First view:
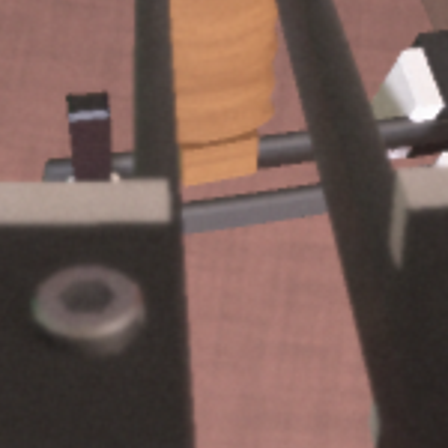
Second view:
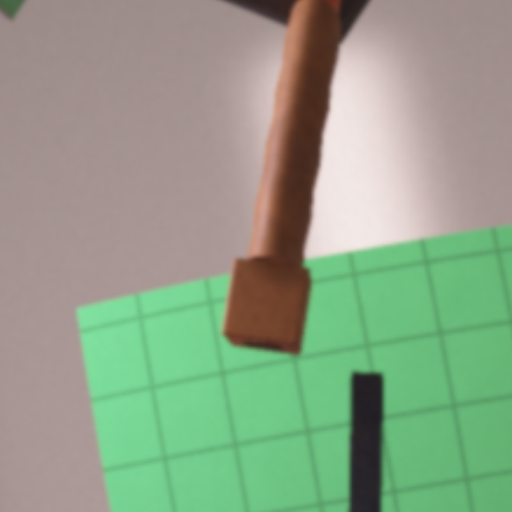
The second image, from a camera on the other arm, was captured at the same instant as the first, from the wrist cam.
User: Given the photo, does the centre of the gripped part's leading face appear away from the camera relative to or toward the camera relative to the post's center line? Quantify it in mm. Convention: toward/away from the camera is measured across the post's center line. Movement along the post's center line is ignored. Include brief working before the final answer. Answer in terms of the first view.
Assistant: The first view: leading end at (214, 156), post at (88, 103)
The second view: leading end at (262, 346), post at (367, 372)
Let g be the gap along the axis, d the offset away from the first view's camera, and s the offset to the right in the first view
s ≈ 19.1 mm
In the first view it looks -9.0 mm out along the axis: 0.49 g + 0.87 d - 0.1 s = -9.0
In the second view it looks 3.1 mm out along the axis: 1.0 g + 0.01 d + 0.06 s = 3.1
Solving: g = 2.0 mm, d = -9.3 mm
Final answer: 9.3 mm toward
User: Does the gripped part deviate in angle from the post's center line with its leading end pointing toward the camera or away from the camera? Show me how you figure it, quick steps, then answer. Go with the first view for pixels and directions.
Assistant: Leading end at (214, 156)
30 mm back along its center line: (213, 25)
If it were straight, that would be at (229, 49)
The difference has a component of 25.5 px away from the camera
At about 6.64 px/mm, that's 25.5 / 6.64 = 3.8 mm
Its rear end leans asin(3.8 / 30) = 7° that way, so its leading end points toward the camera
Final answer: toward
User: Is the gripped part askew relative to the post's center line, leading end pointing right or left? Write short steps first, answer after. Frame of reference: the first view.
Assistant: Leading end at (214, 156)
30 mm back along its center line: (213, 25)
If it were straight, that would be at (229, 49)
The difference has a component of 15.5 px left
At about 7.9 px/mm, that's 15.5 / 7.9 = 2.0 mm
Its rear end leans asin(2.0 / 30) = 4° that way, so its leading end points right
Final answer: right
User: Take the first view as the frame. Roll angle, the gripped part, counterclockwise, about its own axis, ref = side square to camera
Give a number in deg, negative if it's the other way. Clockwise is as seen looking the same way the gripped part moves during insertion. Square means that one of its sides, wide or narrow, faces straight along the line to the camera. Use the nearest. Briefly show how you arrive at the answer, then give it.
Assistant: Across its leading end, its midline runs from (177, 162) to (250, 149)
Square to the camera, that would run from (176, 156) to (251, 155)
So it's rolled about 12° counterclockwise
Final answer: 12
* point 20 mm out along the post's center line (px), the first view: (84, 33)
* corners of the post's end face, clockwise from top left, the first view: (66, 93), (106, 89), (109, 113), (69, 117)
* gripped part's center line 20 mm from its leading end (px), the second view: (288, 189)
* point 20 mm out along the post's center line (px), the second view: (368, 232)
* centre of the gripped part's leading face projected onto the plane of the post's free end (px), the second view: (262, 364)
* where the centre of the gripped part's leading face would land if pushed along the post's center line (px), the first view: (213, 162)
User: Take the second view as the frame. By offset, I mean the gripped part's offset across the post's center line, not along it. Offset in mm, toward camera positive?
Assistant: 16.4 mm
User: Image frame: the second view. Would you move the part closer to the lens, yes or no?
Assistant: No
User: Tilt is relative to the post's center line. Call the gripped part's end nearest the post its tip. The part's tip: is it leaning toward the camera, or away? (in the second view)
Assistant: toward
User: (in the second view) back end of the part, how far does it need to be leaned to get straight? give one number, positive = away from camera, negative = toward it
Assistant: -2°
